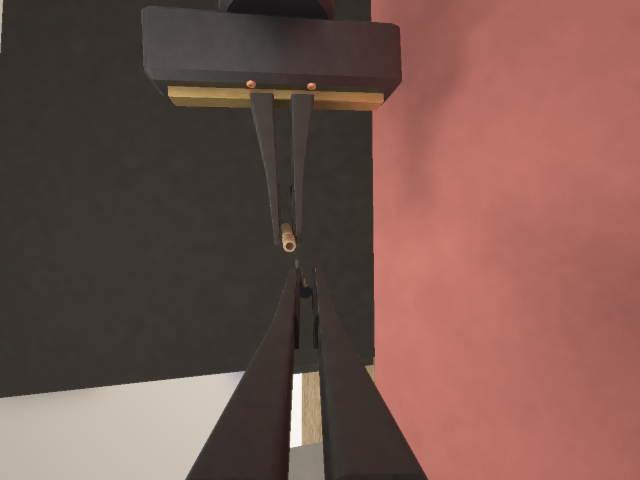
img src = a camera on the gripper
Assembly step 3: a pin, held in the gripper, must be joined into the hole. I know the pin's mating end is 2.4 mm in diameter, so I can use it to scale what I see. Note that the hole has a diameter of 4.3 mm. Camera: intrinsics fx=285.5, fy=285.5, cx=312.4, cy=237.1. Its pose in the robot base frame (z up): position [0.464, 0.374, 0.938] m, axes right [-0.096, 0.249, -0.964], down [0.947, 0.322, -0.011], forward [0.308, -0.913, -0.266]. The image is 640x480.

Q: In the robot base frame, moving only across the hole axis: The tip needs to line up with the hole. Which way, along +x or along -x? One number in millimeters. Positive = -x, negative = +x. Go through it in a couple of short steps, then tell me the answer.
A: Move right ≈ -1.7 mm, along [-0.29, 0.09, -0.95]
Move to the far side ≈ -3.9 mm, along [0.96, 0.03, -0.29]
x: -1.7 × -0.29 + -3.9 × 0.96 = -3.3 mm
Final answer: 3.3
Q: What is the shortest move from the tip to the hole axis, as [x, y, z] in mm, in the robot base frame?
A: [-3.2, -0.3, 2.7]
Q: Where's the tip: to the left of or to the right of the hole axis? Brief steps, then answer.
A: Tip at (296, 259), hole at (289, 246)
Gap along the axis ≈ 10.0 mm
Pushed straight in, it lands at (294, 252)
Its miss has a component of 3.1 px right
Scale that way ≈ 1.84 px/mm
Offset = 3.1 / 1.84 = 1.7 mm
Final answer: right
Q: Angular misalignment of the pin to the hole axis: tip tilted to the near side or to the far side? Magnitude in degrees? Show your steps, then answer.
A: If it were straight, the pin would be seen about 24° from end-on
It's seen about 26° from end-on
Its tail end leans 26 - 24 = 2° to the far side, so its tip points to the near side
Final answer: 2 deg to the near side
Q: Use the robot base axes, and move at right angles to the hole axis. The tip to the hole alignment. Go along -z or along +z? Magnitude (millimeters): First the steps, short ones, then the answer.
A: Move right ≈ -1.7 mm, along [-0.29, 0.09, -0.95]
Move to the far side ≈ -3.9 mm, along [0.96, 0.03, -0.29]
z: -1.7 × -0.95 + -3.9 × -0.29 = 2.7 mm
Final answer: 2.7 mm +z
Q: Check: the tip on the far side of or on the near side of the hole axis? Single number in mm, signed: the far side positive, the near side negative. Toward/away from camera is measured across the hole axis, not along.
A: 3.9
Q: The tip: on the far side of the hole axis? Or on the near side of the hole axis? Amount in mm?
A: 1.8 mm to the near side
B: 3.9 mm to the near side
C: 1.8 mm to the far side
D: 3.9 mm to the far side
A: D
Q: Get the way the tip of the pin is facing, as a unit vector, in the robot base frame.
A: [-0.04, -1.00, -0.07]
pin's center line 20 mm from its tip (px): (301, 278)
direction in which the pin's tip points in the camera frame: [-0.17, -0.36, 0.92]
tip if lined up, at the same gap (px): (291, 253)
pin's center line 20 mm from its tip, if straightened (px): (300, 276)
